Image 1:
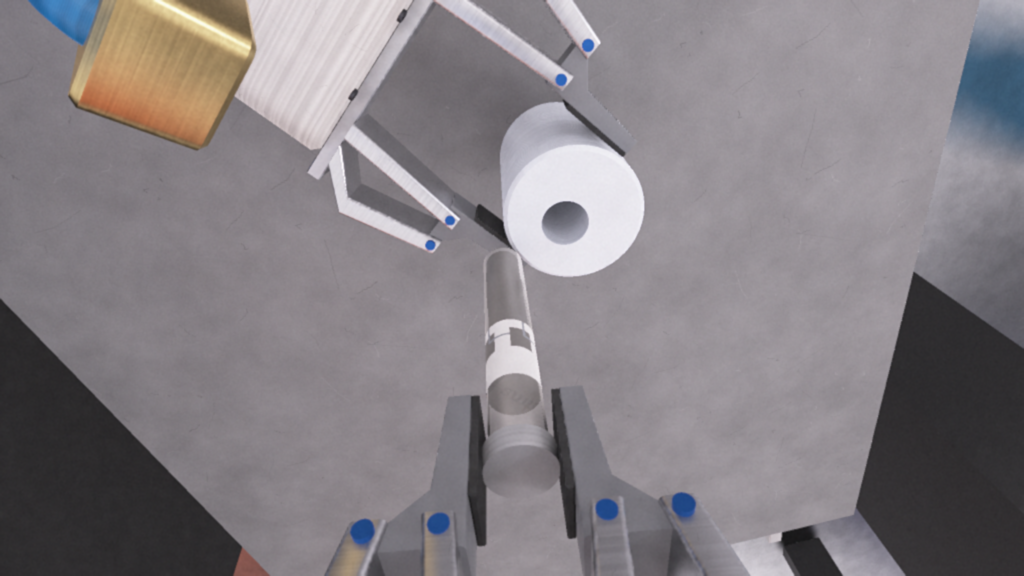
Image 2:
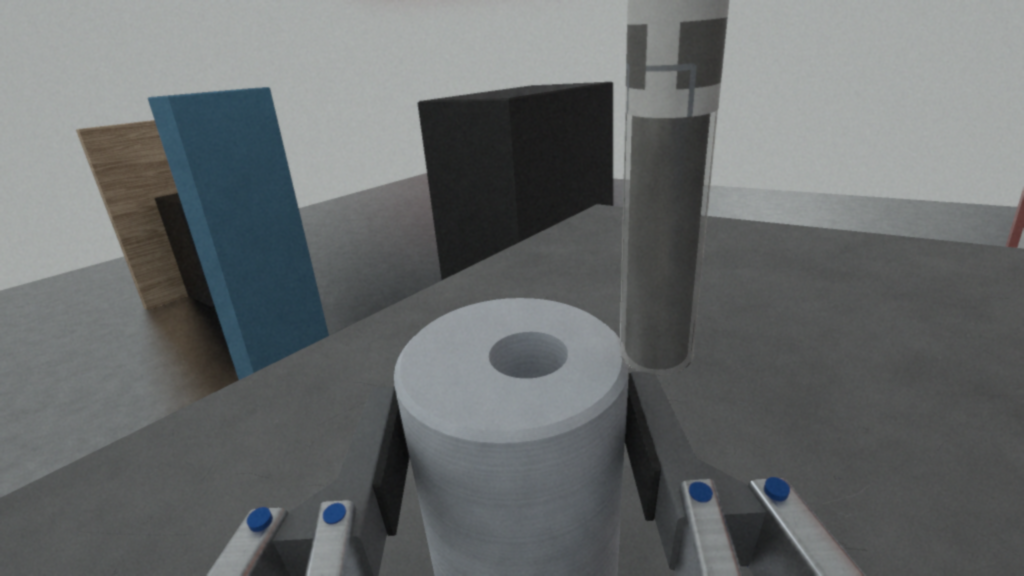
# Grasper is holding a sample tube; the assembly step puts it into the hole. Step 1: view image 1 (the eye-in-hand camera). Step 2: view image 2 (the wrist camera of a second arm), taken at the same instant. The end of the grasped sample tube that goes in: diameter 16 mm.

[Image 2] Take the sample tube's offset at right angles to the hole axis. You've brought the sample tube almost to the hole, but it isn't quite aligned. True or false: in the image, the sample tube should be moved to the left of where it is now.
True
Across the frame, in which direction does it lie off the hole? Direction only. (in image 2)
right
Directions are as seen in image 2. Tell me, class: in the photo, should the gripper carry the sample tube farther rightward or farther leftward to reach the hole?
It should carry it farther leftward.
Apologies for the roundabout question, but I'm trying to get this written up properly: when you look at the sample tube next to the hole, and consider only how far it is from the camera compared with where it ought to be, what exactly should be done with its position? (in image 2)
Move it farther from the camera
